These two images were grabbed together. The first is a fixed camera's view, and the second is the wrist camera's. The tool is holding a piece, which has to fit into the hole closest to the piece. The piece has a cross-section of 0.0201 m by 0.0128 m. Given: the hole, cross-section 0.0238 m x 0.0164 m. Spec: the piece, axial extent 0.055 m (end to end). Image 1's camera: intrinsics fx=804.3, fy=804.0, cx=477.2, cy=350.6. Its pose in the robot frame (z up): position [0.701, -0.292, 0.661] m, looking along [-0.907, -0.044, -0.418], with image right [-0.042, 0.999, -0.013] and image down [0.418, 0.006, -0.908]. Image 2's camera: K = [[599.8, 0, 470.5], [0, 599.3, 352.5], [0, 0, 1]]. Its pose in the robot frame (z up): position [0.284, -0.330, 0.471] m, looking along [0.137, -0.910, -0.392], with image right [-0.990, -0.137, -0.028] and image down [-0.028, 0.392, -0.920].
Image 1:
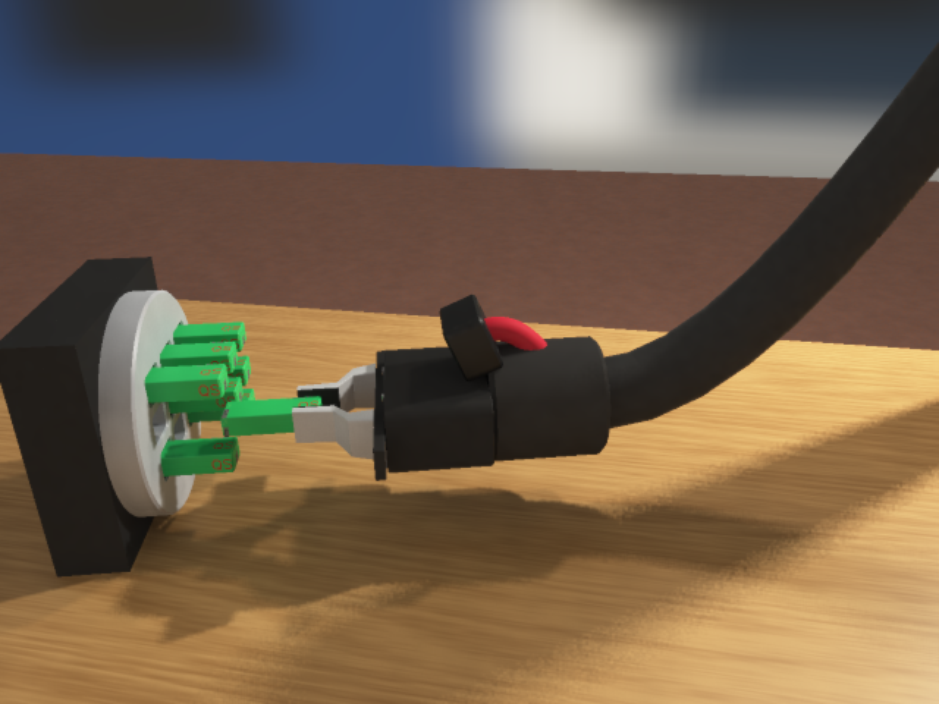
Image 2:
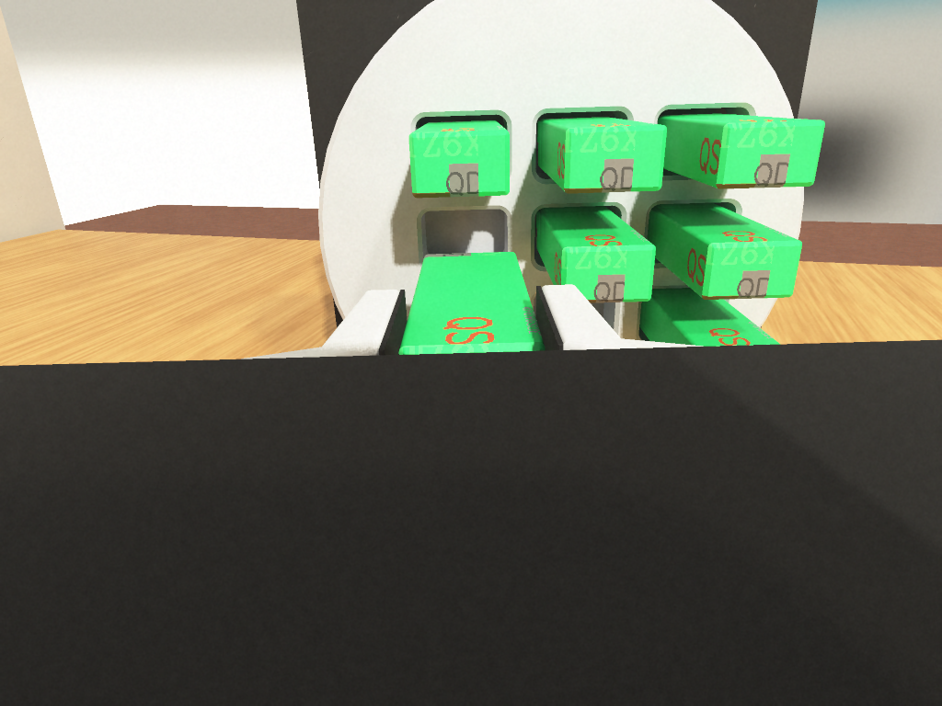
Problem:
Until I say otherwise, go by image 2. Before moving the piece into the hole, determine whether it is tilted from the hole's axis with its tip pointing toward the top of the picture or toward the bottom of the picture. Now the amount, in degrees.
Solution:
0°
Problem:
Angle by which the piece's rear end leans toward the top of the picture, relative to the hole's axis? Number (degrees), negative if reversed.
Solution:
0
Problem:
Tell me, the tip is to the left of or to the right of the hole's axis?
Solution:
Right
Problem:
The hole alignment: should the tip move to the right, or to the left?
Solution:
Left
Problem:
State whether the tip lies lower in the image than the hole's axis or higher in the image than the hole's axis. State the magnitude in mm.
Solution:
1.1 mm lower
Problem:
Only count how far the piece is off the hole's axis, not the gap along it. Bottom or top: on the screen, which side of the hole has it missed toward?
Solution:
bottom
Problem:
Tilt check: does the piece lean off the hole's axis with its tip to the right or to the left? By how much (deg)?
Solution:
0°
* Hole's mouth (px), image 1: [160, 422]
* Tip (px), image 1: [224, 419]
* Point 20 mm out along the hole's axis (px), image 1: [196, 420]
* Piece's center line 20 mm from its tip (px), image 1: [260, 417]
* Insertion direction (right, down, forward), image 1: [-1.00, 0.05, -0.08]
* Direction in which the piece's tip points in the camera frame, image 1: [-0.99, 0.06, -0.09]
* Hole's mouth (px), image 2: [464, 240]
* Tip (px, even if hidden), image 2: [470, 280]
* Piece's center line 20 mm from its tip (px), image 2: [471, 308]
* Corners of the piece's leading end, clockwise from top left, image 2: [428, 257], [511, 255], [511, 301], [431, 304]
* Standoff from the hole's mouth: 35.1 mm
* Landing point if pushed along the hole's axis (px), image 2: [470, 244]
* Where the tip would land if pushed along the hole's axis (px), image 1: [161, 422]
